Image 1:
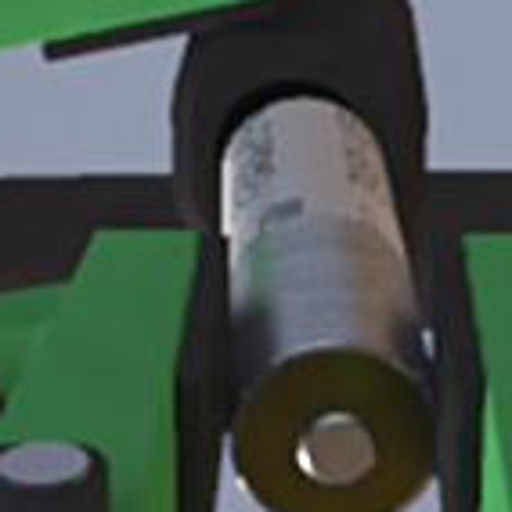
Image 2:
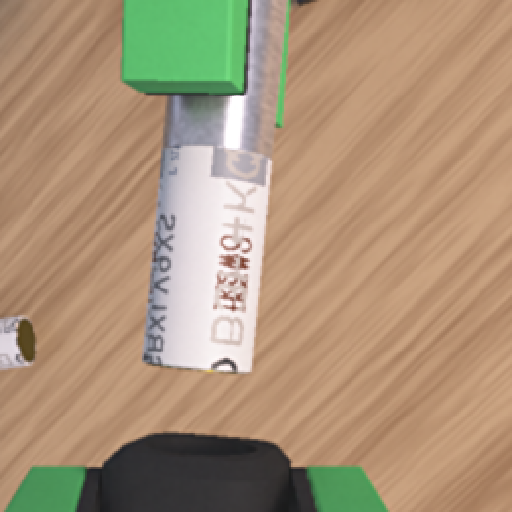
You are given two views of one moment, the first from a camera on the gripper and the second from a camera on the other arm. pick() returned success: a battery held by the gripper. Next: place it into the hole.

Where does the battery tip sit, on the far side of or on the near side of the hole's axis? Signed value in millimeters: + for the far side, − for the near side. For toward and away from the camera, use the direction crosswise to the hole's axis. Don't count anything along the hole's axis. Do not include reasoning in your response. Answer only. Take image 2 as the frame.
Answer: 1.5
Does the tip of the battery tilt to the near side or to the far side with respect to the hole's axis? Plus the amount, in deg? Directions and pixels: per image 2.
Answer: 3° to the near side
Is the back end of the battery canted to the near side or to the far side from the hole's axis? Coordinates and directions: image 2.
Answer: Far side
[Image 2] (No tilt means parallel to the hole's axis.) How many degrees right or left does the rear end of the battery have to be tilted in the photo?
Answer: 3° left.
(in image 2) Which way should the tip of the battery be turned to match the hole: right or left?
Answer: Right
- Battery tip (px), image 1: (302, 173)
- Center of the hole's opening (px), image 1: (292, 153)
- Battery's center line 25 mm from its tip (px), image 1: (317, 286)
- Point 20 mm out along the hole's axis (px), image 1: (286, 227)
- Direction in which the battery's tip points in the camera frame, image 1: [-0.06, -0.31, 0.95]
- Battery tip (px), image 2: (196, 369)
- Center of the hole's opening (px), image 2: (200, 446)
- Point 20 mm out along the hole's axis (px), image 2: (208, 291)
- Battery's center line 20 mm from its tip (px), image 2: (210, 216)
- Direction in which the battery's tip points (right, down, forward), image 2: [-0.10, 1.00, 0.02]
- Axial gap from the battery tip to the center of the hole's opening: 9.8 mm
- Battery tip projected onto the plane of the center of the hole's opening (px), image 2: (192, 443)
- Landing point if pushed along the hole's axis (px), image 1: (304, 140)
